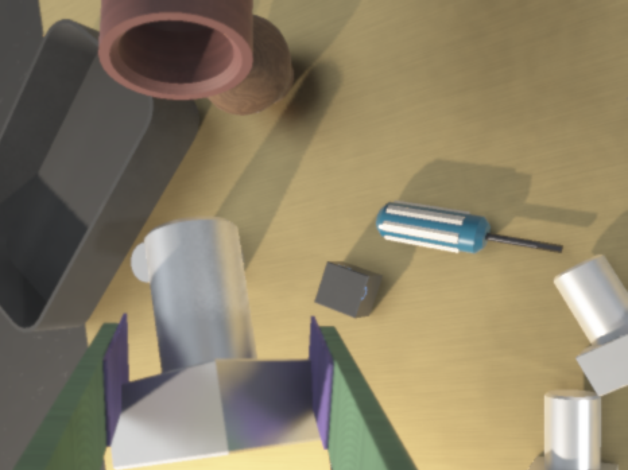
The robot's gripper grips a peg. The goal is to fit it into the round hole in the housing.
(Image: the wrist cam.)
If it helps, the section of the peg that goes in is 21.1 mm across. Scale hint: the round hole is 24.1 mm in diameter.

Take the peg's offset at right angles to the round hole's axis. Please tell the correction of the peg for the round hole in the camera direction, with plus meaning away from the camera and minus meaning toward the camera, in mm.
-17.2 mm

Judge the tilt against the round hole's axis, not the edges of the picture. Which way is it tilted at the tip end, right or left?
left

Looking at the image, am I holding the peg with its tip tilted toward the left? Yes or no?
Yes
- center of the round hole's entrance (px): (176, 60)
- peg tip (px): (190, 231)
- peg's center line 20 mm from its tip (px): (202, 317)
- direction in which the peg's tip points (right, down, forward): [-0.14, -0.98, 0.17]
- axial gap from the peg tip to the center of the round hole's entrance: 31.1 mm
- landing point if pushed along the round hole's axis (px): (193, 103)
